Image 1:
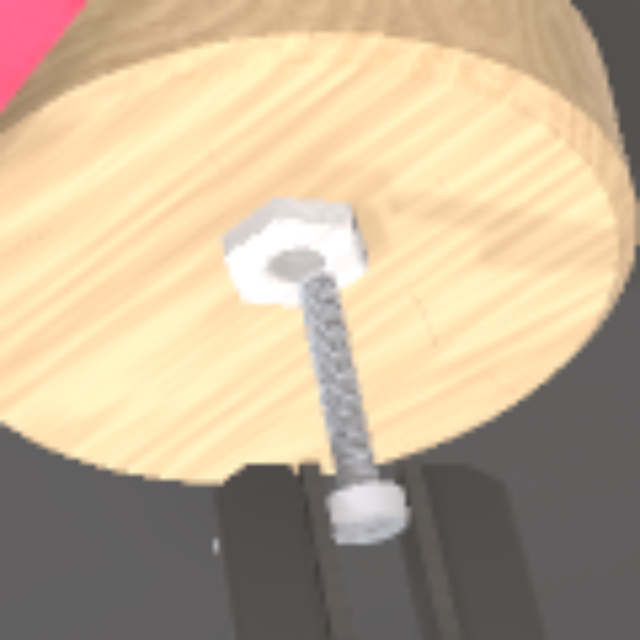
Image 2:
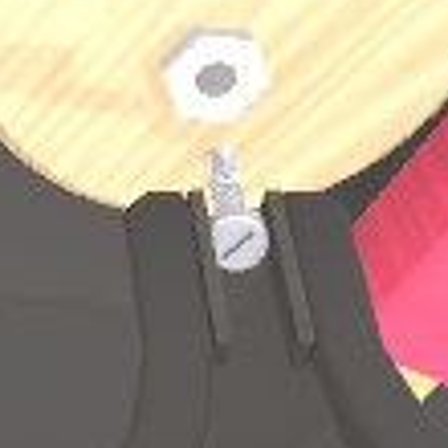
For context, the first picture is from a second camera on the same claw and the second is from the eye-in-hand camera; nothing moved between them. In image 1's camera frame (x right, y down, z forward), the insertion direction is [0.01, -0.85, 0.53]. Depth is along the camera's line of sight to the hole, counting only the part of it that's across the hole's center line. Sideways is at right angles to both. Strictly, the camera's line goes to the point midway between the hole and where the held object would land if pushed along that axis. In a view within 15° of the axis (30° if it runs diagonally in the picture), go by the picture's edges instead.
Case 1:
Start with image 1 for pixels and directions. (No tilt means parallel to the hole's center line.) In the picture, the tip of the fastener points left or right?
left
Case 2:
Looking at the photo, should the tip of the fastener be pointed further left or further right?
It should be pointed further right.
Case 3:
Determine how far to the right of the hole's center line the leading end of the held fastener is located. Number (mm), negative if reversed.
1.3
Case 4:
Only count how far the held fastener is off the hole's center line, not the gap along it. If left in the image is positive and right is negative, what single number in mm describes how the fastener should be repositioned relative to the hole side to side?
+1.3 mm
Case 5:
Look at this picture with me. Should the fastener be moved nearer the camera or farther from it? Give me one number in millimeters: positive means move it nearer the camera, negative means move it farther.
-5.4 mm
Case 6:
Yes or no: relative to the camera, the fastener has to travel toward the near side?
No
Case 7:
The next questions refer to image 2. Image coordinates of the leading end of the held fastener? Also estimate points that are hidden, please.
(219,157)
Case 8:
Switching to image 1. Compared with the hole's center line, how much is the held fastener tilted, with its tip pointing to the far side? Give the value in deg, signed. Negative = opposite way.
-12
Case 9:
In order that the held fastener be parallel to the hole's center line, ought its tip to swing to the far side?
Yes
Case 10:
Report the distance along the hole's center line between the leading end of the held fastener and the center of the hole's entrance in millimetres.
5.5 mm
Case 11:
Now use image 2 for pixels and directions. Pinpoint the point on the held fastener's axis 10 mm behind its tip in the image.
(228,199)
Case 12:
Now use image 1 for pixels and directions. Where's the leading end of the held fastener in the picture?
(316,281)
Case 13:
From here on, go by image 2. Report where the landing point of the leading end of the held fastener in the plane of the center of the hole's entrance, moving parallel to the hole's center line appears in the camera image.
(210,127)
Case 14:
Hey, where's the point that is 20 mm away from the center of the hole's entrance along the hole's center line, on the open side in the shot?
(255,196)
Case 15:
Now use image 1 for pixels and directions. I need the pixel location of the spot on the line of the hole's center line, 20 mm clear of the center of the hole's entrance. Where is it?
(323,489)
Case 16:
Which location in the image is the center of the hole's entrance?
(297,269)
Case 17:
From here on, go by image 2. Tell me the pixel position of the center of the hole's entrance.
(216,82)
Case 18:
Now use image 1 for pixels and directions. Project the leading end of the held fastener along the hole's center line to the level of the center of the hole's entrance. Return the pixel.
(309,222)
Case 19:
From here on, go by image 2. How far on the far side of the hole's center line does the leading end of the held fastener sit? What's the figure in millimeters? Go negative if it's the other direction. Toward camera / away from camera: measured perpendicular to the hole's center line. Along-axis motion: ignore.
5.1
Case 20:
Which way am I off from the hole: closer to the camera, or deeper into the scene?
Deeper into the scene.
